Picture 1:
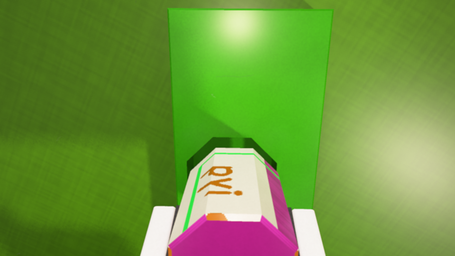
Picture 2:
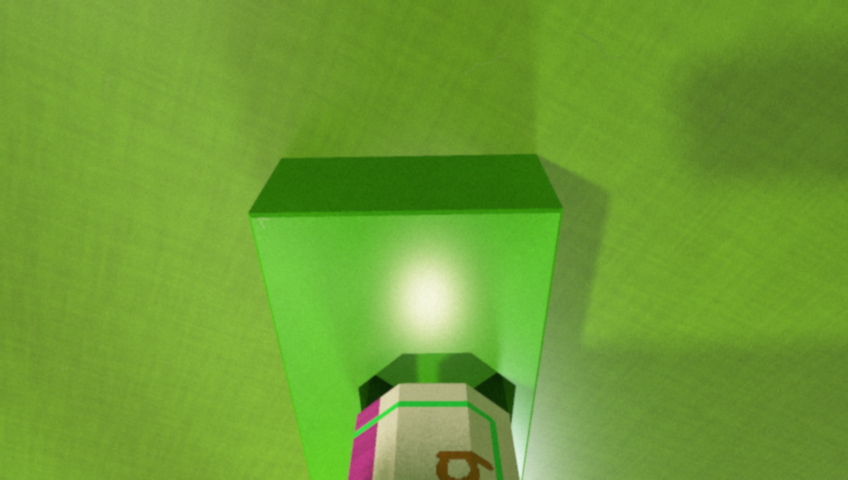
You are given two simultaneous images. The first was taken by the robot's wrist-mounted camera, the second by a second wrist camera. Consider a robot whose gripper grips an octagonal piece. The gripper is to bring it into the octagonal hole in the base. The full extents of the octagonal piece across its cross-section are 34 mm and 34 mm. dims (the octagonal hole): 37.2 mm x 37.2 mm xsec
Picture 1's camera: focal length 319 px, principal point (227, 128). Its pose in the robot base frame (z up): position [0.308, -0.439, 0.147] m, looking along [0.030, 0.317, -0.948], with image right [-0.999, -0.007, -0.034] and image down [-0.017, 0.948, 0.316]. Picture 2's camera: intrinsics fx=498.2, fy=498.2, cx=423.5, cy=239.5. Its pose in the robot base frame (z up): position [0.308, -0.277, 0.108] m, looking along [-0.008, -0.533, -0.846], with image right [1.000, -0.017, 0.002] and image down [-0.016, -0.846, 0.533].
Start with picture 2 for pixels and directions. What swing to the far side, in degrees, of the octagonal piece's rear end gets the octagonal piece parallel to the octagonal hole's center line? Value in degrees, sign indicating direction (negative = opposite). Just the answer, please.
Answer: 0
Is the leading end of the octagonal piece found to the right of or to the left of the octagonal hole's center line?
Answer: Left
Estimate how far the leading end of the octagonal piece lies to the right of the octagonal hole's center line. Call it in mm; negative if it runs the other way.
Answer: -1
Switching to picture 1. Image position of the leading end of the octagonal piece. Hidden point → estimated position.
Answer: (233, 186)
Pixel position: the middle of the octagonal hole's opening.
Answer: (231, 179)
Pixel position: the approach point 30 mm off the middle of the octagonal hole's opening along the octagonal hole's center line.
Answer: (229, 221)
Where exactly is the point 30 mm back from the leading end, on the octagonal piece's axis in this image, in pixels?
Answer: (233, 233)
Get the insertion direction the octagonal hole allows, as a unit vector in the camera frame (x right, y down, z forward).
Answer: [0.03, -0.32, 0.95]
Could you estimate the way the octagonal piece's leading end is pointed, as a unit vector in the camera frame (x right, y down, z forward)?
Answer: [0.03, -0.32, 0.95]
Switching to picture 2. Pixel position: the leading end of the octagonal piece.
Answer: (433, 430)
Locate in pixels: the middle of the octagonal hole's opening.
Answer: (437, 408)
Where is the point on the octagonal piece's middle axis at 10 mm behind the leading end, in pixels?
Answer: (433, 469)
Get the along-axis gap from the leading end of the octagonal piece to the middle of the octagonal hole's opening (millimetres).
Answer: 6 mm
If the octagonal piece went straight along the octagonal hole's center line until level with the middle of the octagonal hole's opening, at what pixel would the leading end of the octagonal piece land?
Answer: (432, 408)
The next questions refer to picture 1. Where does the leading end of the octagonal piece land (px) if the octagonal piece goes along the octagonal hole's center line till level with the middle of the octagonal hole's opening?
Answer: (234, 179)
